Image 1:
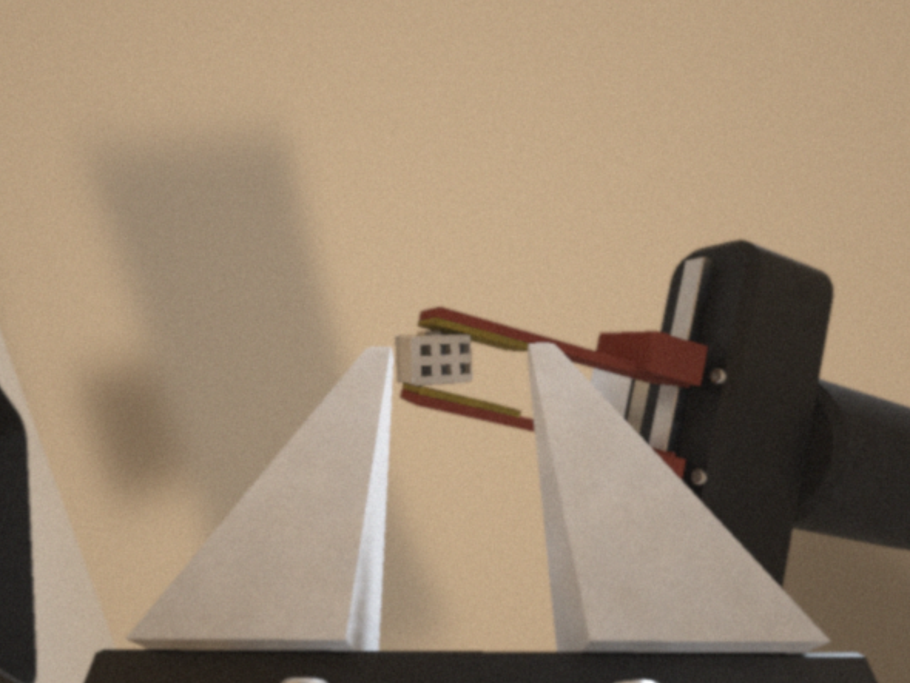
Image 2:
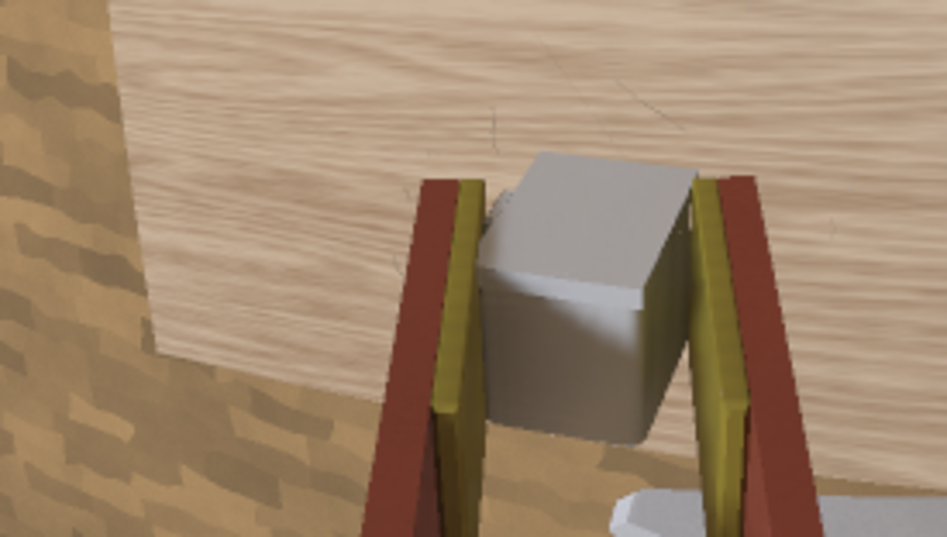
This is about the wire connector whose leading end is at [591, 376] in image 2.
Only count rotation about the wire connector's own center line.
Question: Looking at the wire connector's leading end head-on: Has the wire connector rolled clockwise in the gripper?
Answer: no

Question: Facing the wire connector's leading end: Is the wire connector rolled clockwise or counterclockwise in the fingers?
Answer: counterclockwise

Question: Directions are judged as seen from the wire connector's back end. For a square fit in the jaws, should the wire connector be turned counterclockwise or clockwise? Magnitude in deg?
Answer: 17 degrees counterclockwise
